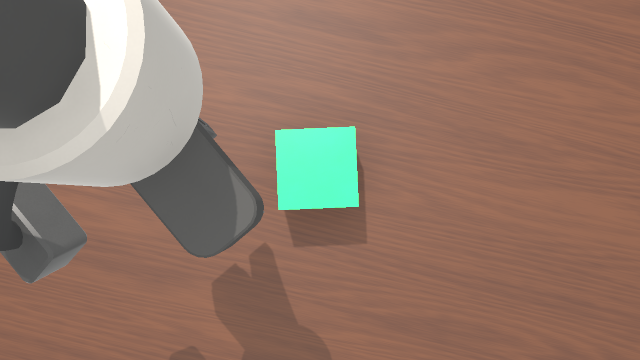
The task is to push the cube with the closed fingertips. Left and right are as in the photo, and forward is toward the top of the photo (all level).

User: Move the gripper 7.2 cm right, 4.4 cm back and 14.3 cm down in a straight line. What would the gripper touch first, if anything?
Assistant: The cube
